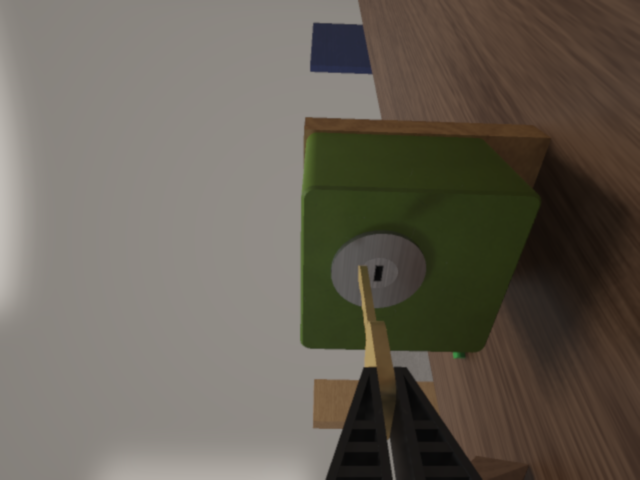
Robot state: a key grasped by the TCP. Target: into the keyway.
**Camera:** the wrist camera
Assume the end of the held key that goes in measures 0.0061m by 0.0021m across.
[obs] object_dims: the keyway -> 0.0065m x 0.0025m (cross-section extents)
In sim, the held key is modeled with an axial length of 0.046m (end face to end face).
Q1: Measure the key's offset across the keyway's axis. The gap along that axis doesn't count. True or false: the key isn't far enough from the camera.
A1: True
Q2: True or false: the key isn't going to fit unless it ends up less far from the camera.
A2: False
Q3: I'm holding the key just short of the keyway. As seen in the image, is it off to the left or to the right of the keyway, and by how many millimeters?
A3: To the left, 4.5 mm
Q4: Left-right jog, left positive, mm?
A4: -4.5 mm
